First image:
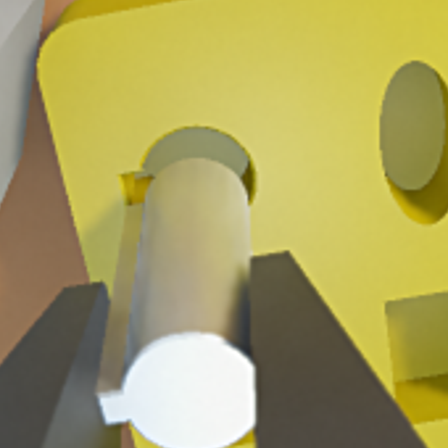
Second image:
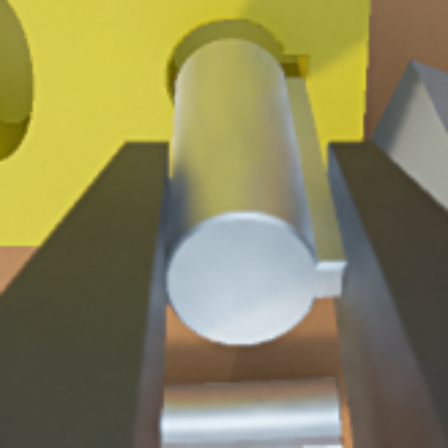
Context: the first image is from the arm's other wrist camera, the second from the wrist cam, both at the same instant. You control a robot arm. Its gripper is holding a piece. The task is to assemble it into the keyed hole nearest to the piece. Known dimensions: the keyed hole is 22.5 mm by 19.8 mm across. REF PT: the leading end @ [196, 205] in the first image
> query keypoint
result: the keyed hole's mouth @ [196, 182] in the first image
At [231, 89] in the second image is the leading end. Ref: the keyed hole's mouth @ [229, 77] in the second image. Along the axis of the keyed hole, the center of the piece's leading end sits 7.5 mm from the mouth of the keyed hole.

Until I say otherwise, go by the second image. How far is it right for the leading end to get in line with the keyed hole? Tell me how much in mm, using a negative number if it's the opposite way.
-0.2
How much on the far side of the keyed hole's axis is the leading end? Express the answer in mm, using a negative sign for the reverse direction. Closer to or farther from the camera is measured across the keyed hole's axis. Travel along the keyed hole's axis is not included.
-0.9
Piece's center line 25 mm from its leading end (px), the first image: [194, 275]
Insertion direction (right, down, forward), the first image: [-0.03, -0.46, 0.89]
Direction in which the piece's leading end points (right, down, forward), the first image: [-0.03, -0.46, 0.89]
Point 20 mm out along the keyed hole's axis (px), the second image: [231, 127]
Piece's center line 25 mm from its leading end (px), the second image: [235, 159]
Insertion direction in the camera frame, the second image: [0.00, -0.33, 0.94]
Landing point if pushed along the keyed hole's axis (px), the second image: [230, 72]
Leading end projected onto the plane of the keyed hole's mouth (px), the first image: [196, 187]
